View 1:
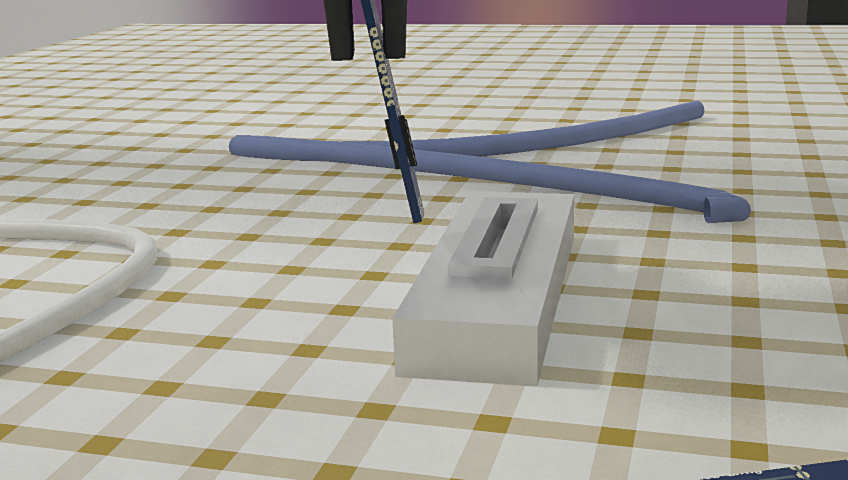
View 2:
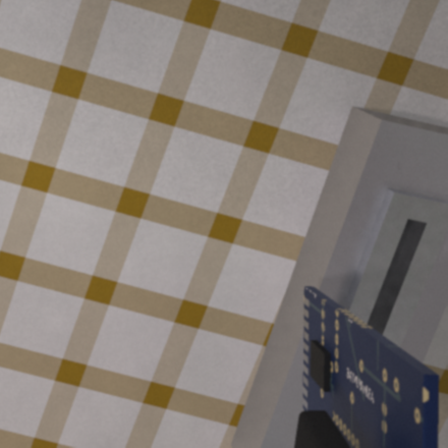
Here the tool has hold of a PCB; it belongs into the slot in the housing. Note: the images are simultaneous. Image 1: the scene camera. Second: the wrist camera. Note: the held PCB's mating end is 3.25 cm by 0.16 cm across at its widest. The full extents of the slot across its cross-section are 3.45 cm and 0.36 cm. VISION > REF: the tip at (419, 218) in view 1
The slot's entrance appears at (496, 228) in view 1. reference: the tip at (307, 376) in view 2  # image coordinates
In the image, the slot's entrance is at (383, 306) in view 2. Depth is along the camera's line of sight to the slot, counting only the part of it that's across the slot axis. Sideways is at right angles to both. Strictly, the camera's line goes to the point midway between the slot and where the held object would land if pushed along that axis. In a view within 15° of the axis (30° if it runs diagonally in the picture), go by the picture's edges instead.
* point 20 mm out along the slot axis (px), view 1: (495, 132)
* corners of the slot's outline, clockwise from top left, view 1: (500, 203), (516, 203), (492, 258), (473, 257)
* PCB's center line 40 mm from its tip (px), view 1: (371, 12)
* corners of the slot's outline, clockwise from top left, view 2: (408, 218), (427, 222), (360, 390), (342, 386)
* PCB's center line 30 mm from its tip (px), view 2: (355, 433)
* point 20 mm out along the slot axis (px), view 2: (446, 363)
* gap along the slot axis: 6 mm
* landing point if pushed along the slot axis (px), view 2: (293, 358)
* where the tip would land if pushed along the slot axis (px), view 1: (420, 248)
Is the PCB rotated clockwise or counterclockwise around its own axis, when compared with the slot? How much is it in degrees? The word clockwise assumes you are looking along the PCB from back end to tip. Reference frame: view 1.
counterclockwise, 13.4°
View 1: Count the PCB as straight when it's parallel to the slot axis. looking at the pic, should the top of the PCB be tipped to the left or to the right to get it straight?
right
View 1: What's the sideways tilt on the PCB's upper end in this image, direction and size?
Left, 11.7°
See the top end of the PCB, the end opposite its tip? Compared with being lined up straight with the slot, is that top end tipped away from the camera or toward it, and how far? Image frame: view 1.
Away from the camera, 15.0 degrees.
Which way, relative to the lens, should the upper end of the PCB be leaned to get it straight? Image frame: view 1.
Toward the lens
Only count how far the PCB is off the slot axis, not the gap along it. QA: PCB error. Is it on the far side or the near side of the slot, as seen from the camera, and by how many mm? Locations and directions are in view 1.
Near side, 11 mm
